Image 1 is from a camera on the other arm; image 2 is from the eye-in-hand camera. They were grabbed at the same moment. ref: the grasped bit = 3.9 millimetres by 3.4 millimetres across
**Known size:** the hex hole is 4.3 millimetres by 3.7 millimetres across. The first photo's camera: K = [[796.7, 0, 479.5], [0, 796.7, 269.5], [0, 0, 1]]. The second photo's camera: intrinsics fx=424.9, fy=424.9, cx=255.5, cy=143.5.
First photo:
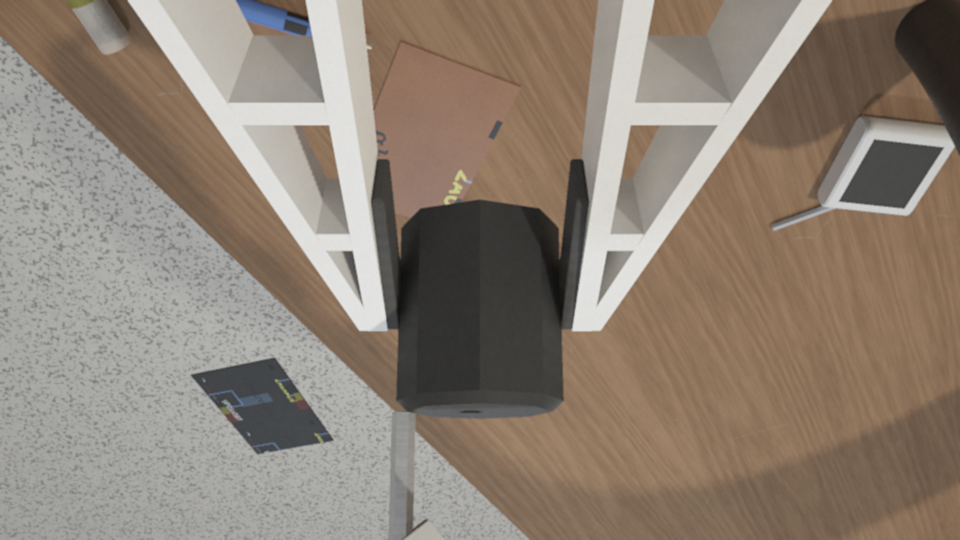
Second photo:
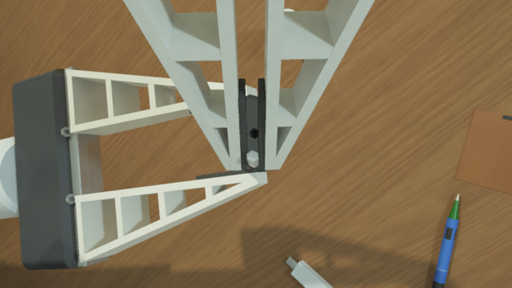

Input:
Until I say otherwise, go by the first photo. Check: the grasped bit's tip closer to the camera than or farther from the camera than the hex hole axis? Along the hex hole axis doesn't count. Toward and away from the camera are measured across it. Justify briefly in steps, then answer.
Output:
Tip at (403, 411), hex hole at (470, 411)
Gap along the axis ≈ 0.2 mm
Pushed straight in, it lands at (403, 410)
Its miss has a component of 0.6 px closer to the camera
Scale that way ≈ 0.64 px/mm
Offset = 0.6 / 0.64 = 0.9 mm
Answer: Closer
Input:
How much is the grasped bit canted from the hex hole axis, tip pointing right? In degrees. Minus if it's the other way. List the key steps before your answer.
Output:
Tip at (403, 411)
10 mm back along its center line: (402, 474)
If it were straight, that would be at (402, 474)
The difference has a component of 0.1 px right
At about 6.22 px/mm, that's 0.1 / 6.22 = 0.0 mm
Its tail end leans asin(0.0 / 10) = 0° that way
Answer: 0
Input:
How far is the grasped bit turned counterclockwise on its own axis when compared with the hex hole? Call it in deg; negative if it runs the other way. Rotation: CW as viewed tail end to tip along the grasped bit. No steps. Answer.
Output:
0
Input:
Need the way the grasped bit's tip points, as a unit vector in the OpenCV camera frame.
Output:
[0.00, -0.96, 0.29]
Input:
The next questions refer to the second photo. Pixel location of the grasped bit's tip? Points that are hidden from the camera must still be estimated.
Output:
(253, 162)
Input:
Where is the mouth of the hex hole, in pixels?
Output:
(254, 133)
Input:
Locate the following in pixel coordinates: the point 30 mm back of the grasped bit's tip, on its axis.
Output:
(252, 156)
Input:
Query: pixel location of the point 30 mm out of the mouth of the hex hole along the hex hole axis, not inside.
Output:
(254, 120)
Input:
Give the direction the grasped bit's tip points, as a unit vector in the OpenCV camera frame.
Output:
[0.00, 0.10, 0.99]
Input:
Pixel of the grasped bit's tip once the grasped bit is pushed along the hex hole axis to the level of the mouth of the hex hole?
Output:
(253, 162)
